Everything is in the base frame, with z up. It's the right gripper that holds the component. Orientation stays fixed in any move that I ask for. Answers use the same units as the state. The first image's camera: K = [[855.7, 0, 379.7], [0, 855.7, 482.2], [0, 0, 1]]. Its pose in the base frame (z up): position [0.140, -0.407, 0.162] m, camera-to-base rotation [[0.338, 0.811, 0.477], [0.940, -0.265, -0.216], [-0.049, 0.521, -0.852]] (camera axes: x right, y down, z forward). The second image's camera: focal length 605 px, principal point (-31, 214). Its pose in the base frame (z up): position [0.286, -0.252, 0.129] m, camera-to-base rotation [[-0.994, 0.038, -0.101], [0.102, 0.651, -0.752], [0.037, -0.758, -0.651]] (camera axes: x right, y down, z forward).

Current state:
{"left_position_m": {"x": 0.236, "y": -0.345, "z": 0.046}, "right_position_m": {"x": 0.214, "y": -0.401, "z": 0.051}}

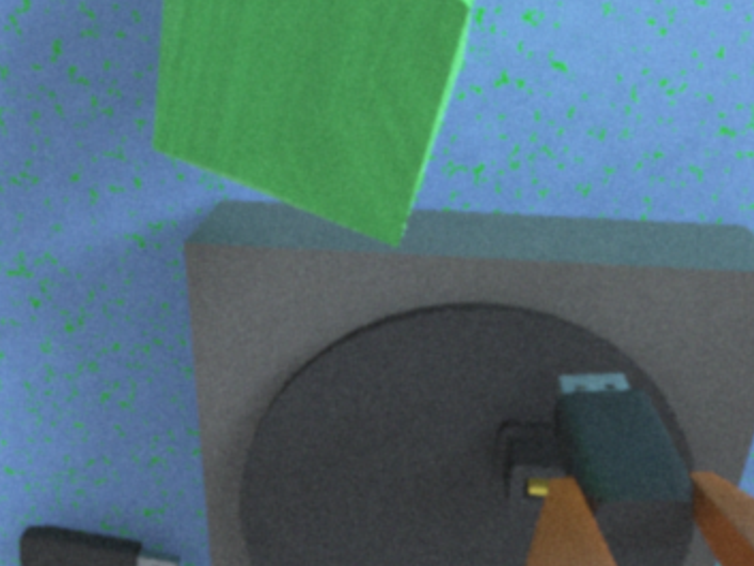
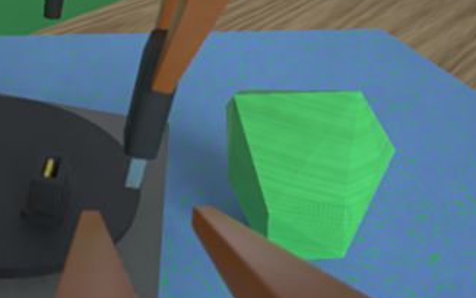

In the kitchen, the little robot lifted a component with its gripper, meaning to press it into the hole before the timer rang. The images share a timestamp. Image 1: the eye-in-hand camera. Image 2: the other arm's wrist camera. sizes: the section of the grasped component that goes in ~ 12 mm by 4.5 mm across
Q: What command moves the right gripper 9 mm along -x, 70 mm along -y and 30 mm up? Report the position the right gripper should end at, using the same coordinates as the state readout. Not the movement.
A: {"x": 0.205, "y": -0.471, "z": 0.081}
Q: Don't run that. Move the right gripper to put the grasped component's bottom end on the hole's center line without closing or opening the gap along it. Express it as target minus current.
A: {"x": 0.023, "y": -0.012, "z": 0.000}
